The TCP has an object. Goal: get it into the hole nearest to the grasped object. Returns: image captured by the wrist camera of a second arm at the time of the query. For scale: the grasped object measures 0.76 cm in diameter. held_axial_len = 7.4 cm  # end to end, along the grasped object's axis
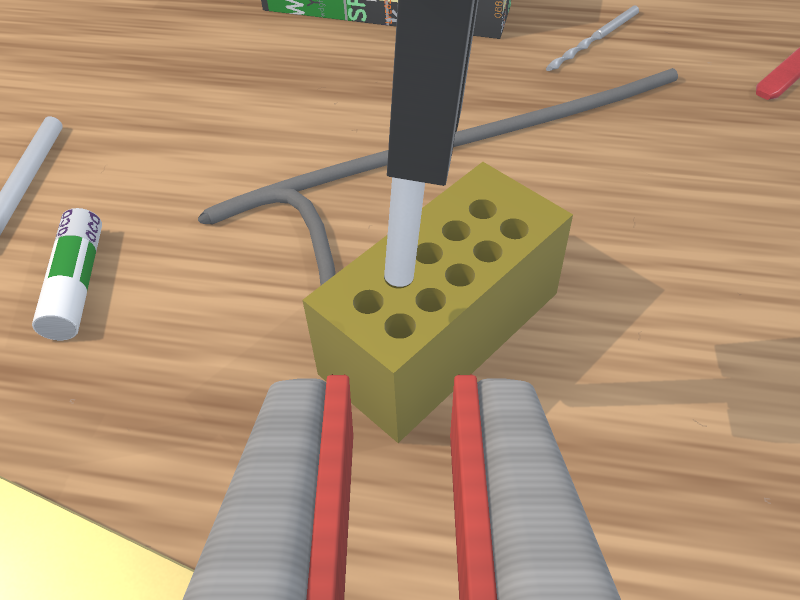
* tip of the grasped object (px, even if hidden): (398, 278)
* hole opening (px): (400, 325)
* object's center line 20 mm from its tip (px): (404, 221)
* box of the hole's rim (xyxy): [384, 313, 415, 338]
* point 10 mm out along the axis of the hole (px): (398, 303)
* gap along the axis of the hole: 17.6 mm
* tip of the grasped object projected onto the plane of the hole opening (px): (400, 318)
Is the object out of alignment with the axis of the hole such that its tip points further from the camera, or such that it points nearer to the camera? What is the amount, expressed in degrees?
3° nearer
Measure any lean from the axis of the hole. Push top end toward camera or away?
toward
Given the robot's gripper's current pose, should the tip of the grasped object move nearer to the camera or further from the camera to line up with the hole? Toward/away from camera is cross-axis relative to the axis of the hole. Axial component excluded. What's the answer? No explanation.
nearer
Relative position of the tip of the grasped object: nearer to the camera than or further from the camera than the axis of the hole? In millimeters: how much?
2.5 mm further
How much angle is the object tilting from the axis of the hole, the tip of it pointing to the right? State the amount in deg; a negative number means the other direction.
-6
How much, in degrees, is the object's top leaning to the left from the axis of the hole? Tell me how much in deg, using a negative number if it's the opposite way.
-6
